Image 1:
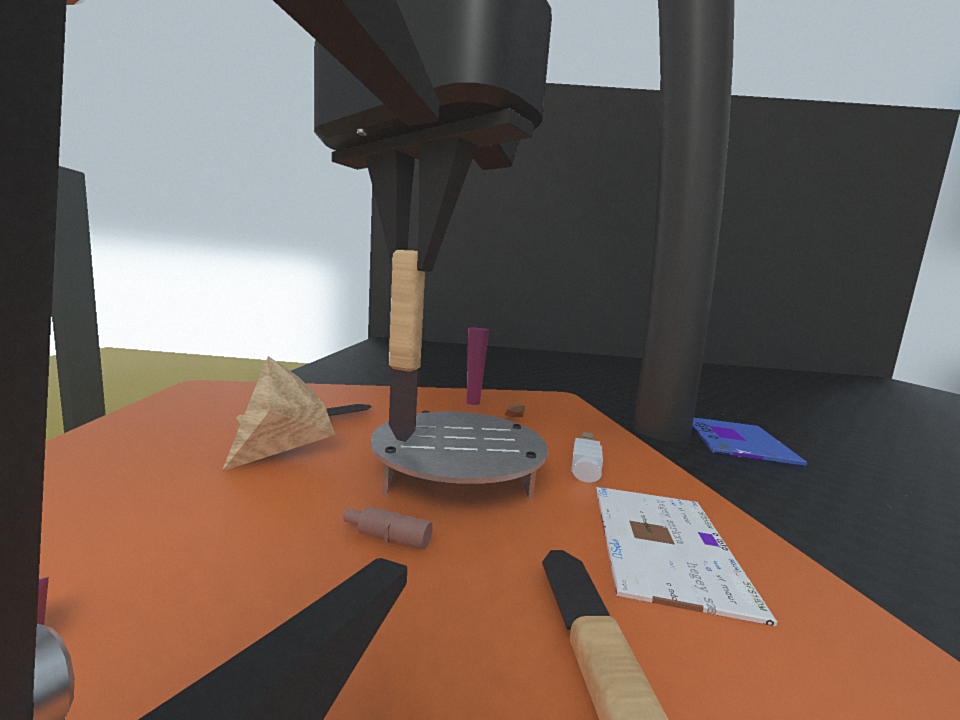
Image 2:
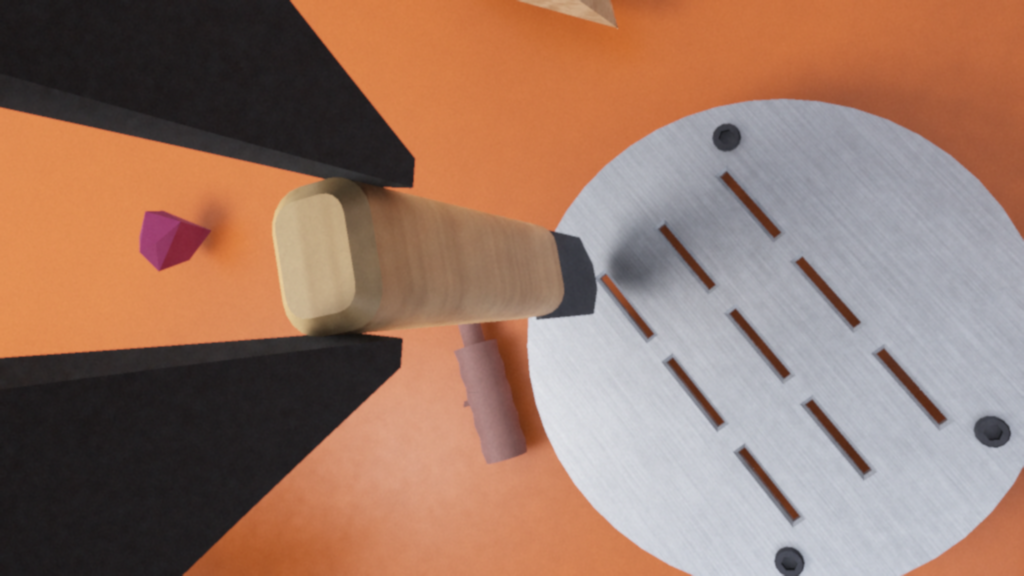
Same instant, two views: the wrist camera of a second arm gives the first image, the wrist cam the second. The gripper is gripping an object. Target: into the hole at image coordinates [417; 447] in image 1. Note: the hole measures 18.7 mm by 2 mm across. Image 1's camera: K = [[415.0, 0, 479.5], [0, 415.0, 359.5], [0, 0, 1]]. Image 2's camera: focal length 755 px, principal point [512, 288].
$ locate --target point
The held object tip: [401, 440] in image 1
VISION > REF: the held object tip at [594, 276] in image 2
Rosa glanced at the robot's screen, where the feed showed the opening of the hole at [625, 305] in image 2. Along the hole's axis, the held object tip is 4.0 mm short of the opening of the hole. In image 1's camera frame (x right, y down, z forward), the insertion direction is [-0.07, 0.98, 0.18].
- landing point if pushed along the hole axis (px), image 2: [598, 276]
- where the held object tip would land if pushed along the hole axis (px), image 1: [401, 447]
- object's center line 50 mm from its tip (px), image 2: [516, 271]
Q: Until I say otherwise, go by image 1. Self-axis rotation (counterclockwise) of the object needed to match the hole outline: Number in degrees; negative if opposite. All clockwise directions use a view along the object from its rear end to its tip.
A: 28
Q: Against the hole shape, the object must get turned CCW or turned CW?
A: CCW
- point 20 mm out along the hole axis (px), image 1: [419, 414]
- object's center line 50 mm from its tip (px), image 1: [405, 356]
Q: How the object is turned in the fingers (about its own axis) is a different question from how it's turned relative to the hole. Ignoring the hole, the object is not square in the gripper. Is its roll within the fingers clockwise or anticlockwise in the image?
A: Anticlockwise
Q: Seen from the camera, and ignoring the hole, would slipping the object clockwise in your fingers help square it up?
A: Yes
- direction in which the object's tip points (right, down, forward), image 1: [-0.07, 0.98, 0.18]
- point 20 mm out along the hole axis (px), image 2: [603, 307]
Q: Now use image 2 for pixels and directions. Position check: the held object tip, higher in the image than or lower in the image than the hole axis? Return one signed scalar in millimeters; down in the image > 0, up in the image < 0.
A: -6.9
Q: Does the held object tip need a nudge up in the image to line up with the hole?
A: no
